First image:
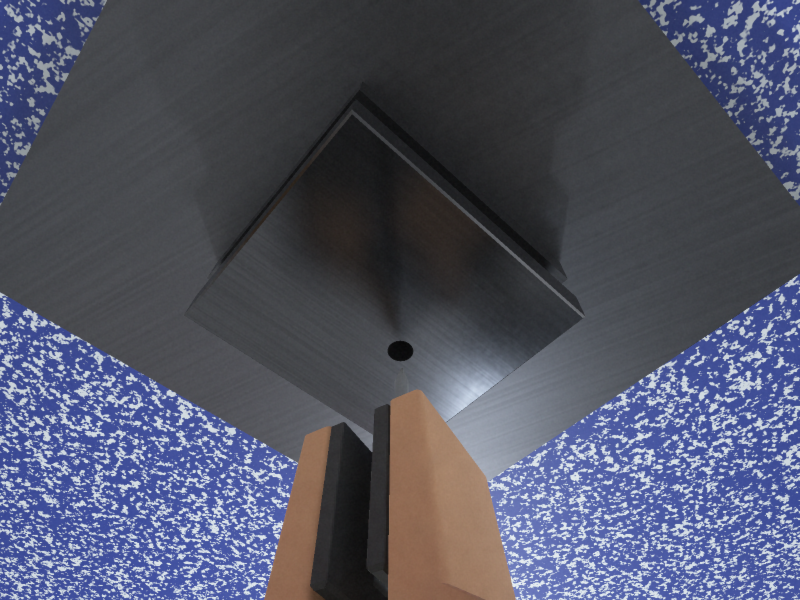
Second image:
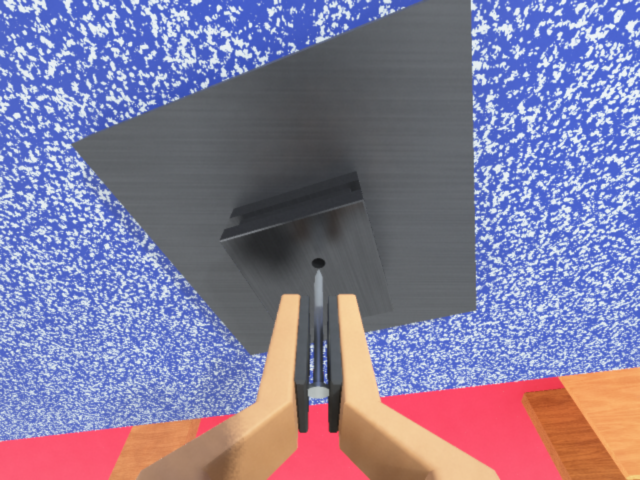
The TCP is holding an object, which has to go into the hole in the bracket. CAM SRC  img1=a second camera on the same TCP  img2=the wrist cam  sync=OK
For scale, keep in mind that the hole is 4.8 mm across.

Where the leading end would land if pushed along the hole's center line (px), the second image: x=318, y=261
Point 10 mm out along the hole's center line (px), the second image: x=318, y=284
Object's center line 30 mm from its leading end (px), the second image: x=318, y=352
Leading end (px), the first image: x=401, y=368
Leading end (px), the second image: x=318, y=269
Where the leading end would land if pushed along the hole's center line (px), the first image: x=402, y=354
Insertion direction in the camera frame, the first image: [0.02, -0.54, 0.84]
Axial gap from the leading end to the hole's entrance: 4 mm
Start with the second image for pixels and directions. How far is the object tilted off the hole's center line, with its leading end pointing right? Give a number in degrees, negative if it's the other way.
0
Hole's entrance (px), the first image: x=400, y=351
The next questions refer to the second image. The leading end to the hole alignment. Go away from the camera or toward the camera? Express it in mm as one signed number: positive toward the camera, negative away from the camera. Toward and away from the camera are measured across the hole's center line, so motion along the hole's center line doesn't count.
-1
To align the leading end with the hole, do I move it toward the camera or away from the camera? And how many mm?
Away, 1 mm
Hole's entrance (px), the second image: x=318, y=263
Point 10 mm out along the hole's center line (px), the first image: x=399, y=387
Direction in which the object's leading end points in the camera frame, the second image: [0.00, -0.60, 0.80]
